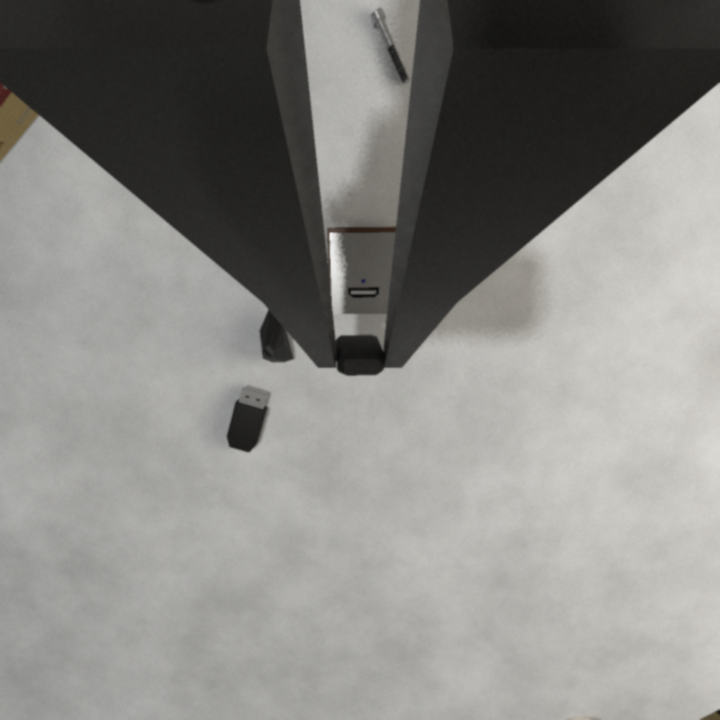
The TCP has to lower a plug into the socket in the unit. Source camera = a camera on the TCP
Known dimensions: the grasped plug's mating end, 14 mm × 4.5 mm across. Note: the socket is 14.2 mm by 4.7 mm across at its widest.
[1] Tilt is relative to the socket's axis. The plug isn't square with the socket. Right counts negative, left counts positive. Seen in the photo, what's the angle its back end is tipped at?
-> -4°
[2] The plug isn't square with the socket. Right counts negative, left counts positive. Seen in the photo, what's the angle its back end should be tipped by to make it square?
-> 4°
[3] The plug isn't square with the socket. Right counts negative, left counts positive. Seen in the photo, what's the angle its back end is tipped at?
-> -4°
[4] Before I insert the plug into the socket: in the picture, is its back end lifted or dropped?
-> Dropped
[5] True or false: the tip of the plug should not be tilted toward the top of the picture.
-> True
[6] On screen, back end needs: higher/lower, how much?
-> Higher, 2°
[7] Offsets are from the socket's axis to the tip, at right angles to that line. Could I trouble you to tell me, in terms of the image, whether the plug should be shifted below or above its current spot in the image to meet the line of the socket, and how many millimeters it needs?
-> Above, 19.0 mm
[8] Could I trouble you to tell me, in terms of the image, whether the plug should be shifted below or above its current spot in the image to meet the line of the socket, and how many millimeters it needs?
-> Above, 19.0 mm
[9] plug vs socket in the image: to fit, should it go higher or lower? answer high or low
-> high
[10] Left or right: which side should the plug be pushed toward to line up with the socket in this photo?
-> right
